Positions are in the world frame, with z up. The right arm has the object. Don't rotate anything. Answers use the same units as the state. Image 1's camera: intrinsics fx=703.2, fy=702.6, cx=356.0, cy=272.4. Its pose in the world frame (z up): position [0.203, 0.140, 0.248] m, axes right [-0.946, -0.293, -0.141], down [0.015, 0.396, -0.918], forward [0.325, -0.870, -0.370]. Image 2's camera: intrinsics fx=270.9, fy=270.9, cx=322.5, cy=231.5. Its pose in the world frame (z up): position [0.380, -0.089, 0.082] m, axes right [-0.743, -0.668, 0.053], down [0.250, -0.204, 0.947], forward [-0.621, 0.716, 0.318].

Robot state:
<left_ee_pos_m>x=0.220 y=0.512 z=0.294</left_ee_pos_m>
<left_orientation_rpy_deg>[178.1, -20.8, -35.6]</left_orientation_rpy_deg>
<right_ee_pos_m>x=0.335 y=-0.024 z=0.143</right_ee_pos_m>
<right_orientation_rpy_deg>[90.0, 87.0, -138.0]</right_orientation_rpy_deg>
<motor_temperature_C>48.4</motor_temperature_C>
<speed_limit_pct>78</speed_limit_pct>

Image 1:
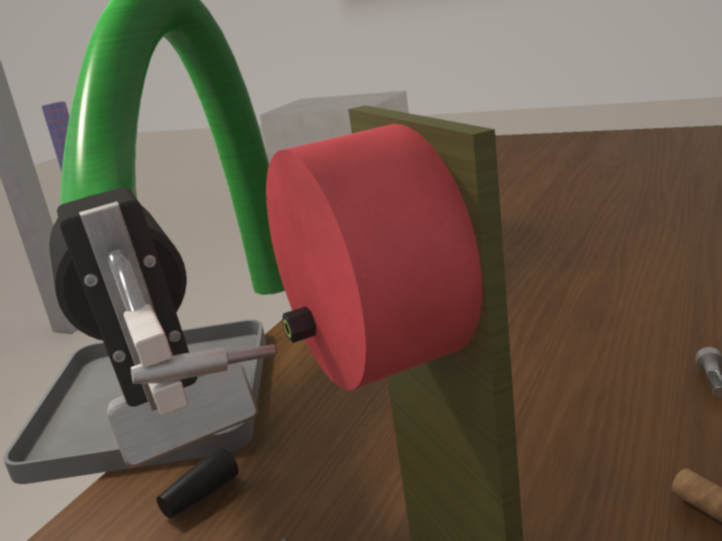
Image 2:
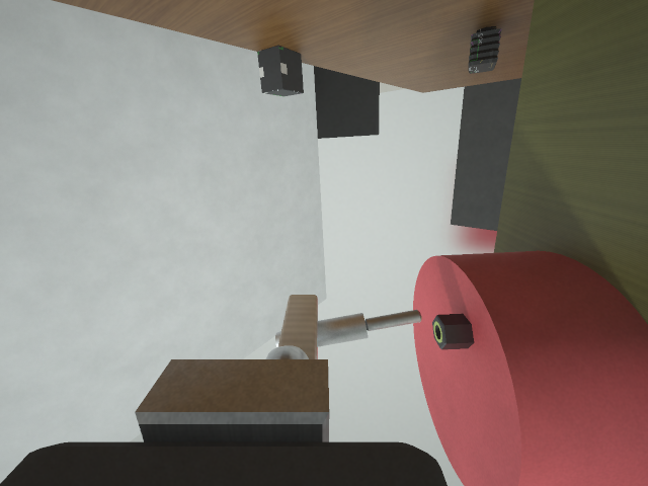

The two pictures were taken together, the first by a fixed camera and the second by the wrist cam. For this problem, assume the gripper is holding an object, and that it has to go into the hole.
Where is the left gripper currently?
x=0.220 y=0.512 z=0.294
